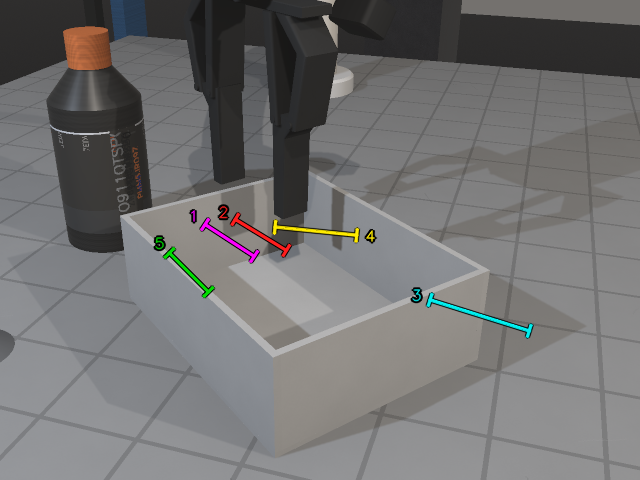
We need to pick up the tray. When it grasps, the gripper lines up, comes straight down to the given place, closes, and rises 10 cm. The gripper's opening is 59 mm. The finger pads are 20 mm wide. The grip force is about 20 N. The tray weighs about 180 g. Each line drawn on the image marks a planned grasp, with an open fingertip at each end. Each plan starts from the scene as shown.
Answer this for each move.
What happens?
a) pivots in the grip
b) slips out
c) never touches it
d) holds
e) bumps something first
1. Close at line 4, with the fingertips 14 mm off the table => b
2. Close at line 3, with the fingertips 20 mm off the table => e
